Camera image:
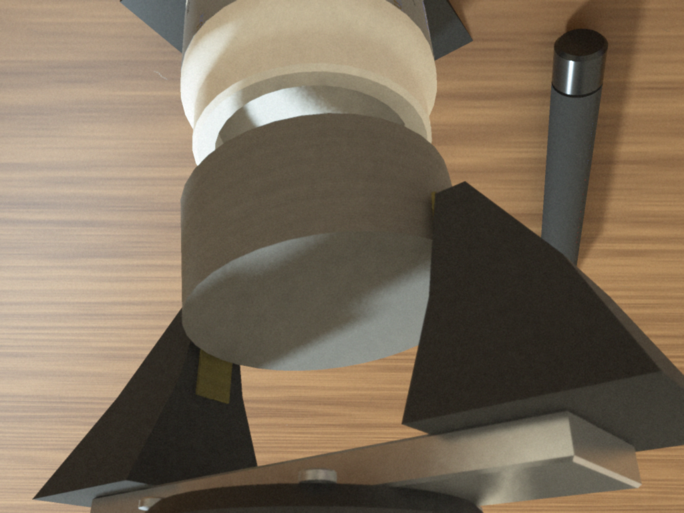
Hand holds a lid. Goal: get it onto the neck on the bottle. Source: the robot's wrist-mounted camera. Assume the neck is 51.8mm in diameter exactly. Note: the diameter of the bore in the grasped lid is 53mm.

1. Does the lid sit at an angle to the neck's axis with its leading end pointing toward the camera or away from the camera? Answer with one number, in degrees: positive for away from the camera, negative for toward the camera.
1

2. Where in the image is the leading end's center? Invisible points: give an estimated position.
(317, 206)

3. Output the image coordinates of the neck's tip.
(313, 155)

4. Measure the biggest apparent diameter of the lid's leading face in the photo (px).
270 px

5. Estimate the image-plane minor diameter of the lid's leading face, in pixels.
158 px

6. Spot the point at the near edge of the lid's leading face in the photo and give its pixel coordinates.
(311, 113)

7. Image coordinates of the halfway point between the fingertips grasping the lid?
(320, 253)

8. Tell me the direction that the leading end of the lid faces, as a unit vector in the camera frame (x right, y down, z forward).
[-0.13, -0.85, 0.51]

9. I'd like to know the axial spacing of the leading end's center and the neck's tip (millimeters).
13.2 mm

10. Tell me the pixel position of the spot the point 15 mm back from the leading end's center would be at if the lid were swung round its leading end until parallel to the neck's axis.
(320, 269)

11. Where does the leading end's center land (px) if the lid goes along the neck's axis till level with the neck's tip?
(314, 156)

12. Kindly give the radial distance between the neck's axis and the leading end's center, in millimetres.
0.3 mm
